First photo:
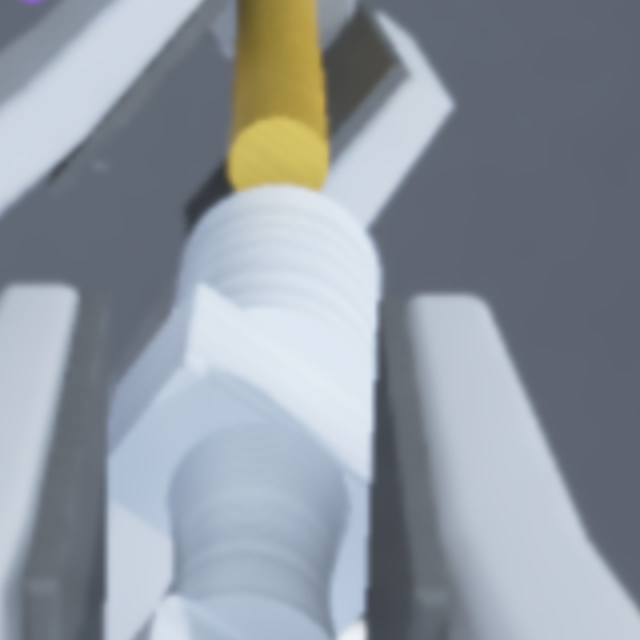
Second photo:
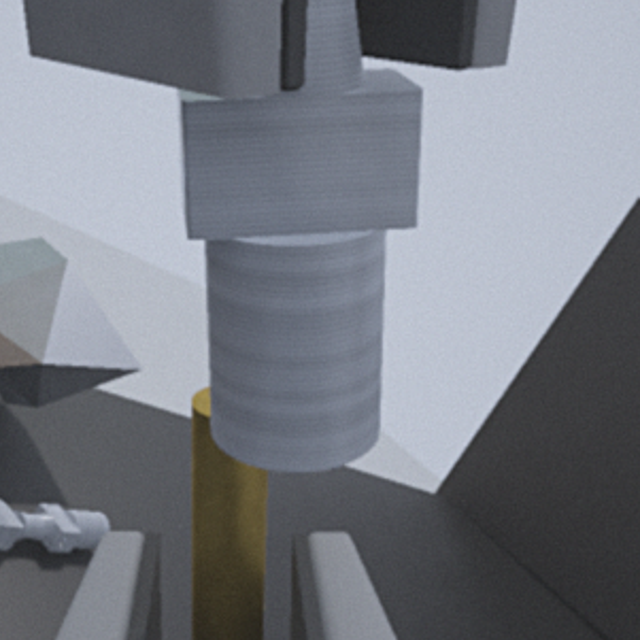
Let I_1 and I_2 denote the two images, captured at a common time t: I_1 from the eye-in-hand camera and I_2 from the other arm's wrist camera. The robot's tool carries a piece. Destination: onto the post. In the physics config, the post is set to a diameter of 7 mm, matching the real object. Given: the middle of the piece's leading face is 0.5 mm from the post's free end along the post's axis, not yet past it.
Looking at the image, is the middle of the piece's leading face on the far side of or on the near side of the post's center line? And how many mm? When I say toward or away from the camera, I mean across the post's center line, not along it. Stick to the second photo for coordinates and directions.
6 mm to the near side

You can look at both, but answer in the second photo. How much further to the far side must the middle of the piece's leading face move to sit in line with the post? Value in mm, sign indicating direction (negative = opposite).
6

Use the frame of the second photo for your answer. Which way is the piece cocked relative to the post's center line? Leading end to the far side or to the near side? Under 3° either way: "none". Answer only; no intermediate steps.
none

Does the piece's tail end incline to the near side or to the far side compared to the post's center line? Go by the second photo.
near side
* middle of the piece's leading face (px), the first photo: [279, 276]
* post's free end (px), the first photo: [279, 165]
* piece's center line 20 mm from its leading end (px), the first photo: [265, 427]
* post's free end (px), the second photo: [230, 400]
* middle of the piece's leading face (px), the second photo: [295, 429]
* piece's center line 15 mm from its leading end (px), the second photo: [294, 257]
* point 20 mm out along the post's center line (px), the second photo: [233, 178]
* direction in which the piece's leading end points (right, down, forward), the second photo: [0.03, 0.93, 0.36]
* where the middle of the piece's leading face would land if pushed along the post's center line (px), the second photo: [294, 434]
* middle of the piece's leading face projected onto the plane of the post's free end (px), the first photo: [279, 273]
